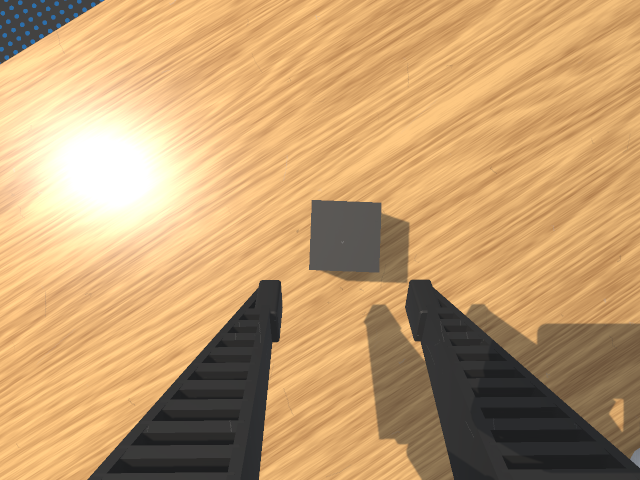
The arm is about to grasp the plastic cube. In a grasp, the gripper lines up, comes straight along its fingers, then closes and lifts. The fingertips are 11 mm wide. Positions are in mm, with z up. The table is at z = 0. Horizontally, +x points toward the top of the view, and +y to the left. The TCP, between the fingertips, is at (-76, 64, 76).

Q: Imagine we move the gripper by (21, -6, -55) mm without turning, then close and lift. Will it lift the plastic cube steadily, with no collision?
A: Yes

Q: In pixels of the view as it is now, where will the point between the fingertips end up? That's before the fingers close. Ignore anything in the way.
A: (347, 239)

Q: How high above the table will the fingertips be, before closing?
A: 21 mm

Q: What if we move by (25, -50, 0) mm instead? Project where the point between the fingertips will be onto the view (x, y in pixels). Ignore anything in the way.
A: (484, 222)

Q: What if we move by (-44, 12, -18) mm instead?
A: (309, 401)

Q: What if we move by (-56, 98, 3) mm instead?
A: (58, 461)

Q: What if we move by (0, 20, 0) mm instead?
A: (287, 294)

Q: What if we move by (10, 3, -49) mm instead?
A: (330, 260)

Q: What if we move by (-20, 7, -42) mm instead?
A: (322, 328)

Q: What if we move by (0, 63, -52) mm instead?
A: (207, 281)
